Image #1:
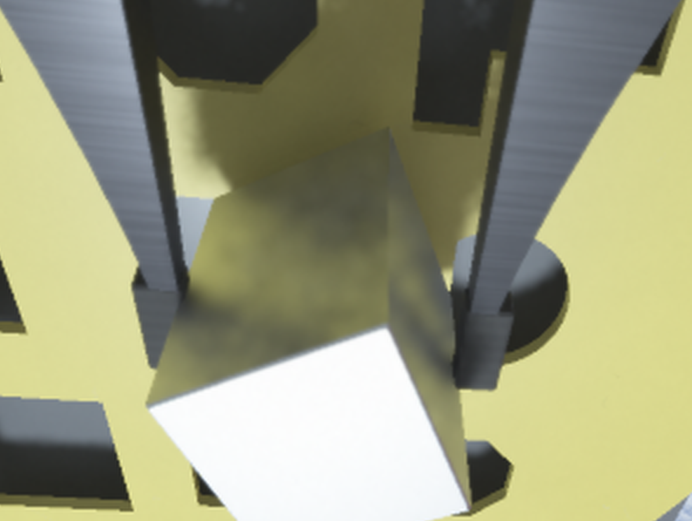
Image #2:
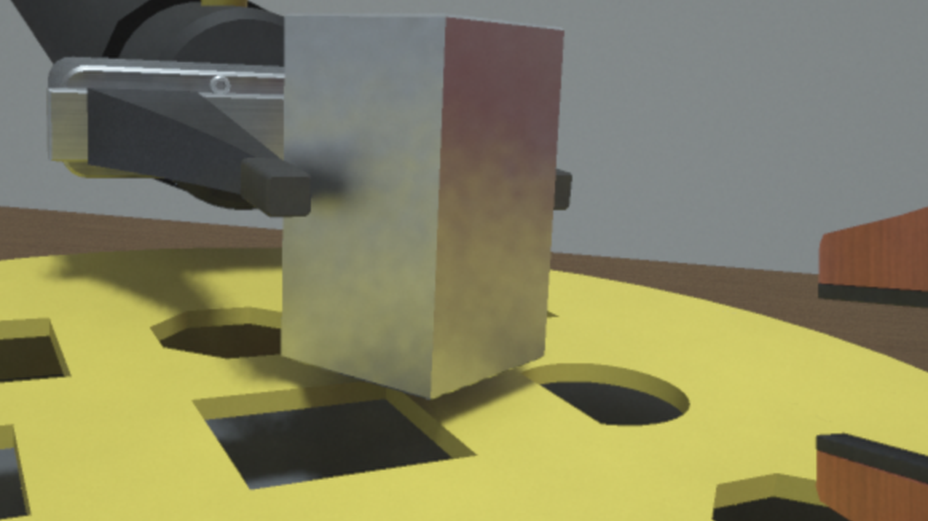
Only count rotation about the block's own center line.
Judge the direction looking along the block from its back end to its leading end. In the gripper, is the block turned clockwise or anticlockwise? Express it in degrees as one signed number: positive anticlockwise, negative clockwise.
26
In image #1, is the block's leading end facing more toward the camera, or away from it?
away
